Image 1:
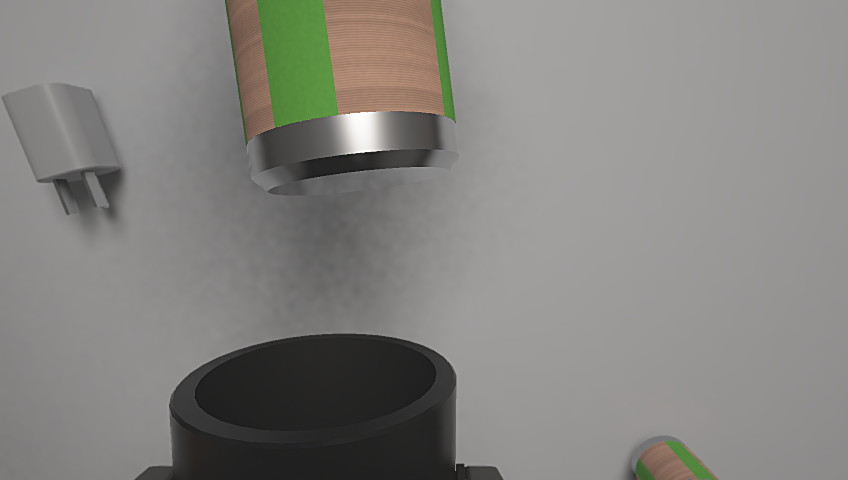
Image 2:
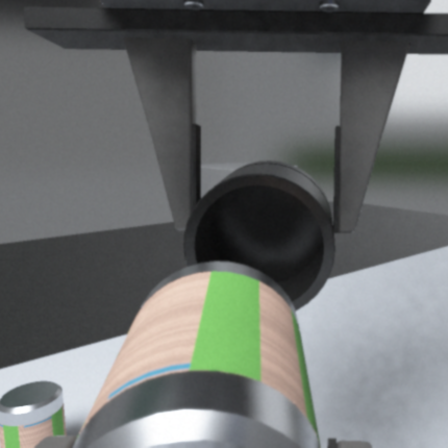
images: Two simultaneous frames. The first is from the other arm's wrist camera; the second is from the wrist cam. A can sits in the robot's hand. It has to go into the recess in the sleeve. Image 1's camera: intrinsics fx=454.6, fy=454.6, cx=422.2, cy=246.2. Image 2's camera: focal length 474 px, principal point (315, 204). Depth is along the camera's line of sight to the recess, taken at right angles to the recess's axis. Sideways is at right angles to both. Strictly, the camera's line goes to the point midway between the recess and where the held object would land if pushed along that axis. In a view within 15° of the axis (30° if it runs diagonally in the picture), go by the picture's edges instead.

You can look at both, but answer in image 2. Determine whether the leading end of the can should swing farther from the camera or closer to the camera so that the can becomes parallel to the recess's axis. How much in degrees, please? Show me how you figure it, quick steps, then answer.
Leading end at (219, 331)
30 mm back along its center line: (204, 440)
If it were straight, that would be at (176, 431)
The difference has a component of 0.9 px farther from the camera
At about 6.12 px/mm, that's 0.9 / 6.12 = 0.1 mm
Its tail end leans asin(0.1 / 30) = 0° that way
Answer: 0°
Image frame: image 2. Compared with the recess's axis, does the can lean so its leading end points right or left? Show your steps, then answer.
Leading end at (219, 331)
30 mm back along its center line: (204, 440)
If it were straight, that would be at (176, 431)
The difference has a component of 29.5 px right
At about 7.02 px/mm, that's 29.5 / 7.02 = 4.2 mm
Its tail end leans asin(4.2 / 30) = 8° that way, so its leading end points left
Answer: left
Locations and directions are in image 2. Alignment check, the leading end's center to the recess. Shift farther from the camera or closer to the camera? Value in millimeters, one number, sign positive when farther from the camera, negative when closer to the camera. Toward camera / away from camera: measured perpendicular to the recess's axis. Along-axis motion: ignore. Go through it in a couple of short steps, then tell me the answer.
Image 2: leading end at (219, 331), recess at (259, 249)
Image 1: leading end at (360, 182), recess at (322, 372)
Let g be the gap along the axis, d the offset away from image 2's camera, and s the offset to the right in image 2
s ≈ -1.1 mm
In image 2 it looks 18.5 mm out along the axis: 0.32 g + 0.95 d + 0.01 s = 18.5
In image 1 it looks 28.7 mm out along the axis: 0.93 g + 0.3 d + 0.21 s = 28.7
Solving: g = 27.8 mm, d = 10.1 mm
Answer: -10.1
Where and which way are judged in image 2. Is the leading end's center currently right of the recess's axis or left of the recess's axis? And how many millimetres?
1.1 mm left
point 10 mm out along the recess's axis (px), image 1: (320, 305)
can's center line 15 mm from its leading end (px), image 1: (347, 87)
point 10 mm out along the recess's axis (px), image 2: (254, 261)
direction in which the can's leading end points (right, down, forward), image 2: [-0.12, -0.27, 0.96]
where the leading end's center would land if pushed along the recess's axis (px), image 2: (241, 281)
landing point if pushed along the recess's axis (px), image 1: (363, 351)
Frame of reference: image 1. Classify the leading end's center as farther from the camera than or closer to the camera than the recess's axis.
farther
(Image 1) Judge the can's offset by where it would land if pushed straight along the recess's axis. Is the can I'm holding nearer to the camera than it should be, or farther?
It's farther than it should be.
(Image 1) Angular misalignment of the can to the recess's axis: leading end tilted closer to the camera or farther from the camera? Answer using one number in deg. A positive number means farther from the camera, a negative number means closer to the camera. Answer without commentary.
-5
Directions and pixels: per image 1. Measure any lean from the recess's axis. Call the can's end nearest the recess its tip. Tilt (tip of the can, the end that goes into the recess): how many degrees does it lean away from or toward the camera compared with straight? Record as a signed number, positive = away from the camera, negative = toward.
-5°
